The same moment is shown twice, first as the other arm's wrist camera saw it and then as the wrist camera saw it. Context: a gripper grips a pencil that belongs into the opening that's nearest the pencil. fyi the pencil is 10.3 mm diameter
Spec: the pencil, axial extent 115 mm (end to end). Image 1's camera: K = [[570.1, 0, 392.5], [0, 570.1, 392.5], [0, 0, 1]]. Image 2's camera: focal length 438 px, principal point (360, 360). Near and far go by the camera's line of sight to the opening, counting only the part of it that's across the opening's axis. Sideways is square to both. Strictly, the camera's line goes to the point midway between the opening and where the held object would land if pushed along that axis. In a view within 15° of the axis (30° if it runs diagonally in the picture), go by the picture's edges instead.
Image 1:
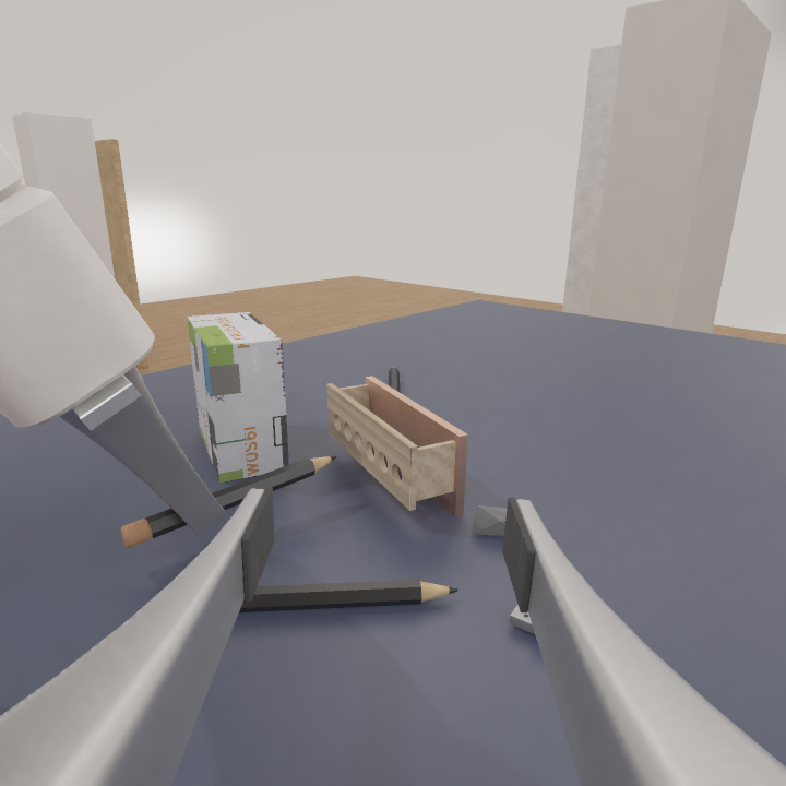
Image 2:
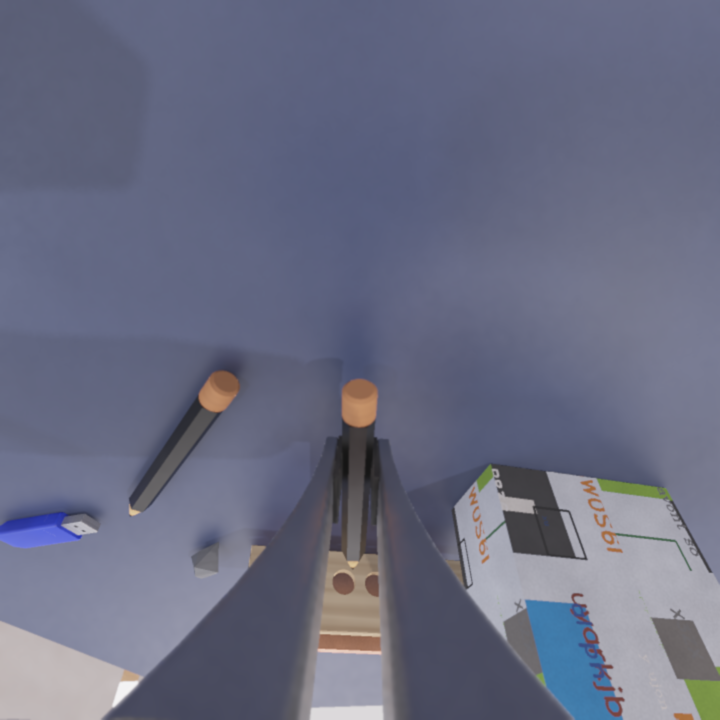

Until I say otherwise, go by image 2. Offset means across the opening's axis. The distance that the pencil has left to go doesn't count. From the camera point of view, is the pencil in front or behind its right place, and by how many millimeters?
In front, 1 mm
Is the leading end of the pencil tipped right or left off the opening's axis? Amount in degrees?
right, 11°
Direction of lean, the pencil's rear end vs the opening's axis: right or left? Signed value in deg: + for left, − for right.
11
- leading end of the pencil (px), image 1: (336, 456)
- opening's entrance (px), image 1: (370, 451)
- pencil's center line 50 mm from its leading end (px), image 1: (255, 487)
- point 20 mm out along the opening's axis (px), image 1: (338, 458)
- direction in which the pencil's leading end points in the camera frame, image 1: [0.79, -0.26, 0.56]
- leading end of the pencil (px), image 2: (352, 568)
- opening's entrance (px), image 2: (344, 581)
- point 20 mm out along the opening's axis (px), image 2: (351, 566)
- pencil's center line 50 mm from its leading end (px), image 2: (355, 510)
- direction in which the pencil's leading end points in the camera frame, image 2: [-0.03, 0.76, 0.65]
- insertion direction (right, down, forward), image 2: [-0.20, 0.70, 0.69]
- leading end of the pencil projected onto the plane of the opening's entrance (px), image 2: (344, 584)
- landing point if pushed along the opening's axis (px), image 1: (369, 449)
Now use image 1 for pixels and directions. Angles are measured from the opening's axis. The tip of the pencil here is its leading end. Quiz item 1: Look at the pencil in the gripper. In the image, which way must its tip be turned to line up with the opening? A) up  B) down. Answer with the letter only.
B
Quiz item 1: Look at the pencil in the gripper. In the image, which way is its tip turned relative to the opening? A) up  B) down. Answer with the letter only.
A
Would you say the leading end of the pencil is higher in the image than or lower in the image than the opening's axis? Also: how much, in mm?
higher, 1 mm
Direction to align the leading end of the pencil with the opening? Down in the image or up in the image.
down
